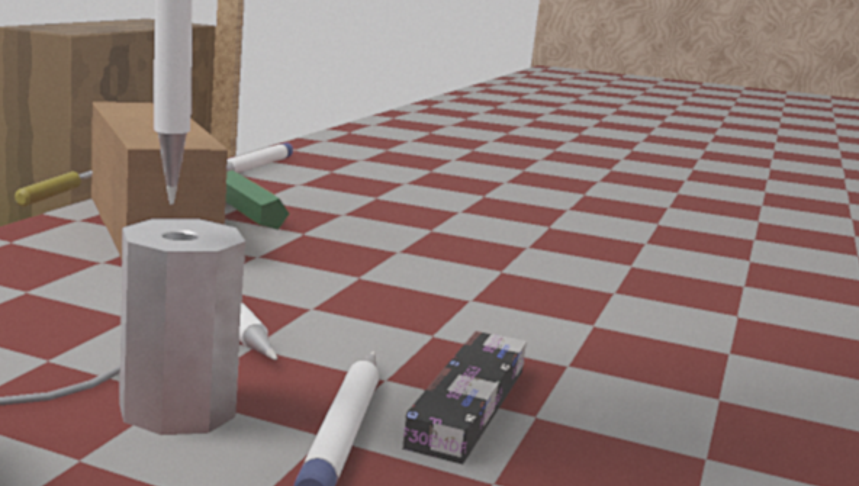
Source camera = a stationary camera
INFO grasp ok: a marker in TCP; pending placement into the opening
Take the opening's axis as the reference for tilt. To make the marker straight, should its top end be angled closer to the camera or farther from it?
It should be angled farther from the camera.

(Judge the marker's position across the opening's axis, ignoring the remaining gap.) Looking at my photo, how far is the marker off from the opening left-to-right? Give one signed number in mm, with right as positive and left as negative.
-3 mm

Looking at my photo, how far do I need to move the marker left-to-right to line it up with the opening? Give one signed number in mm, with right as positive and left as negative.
+3 mm
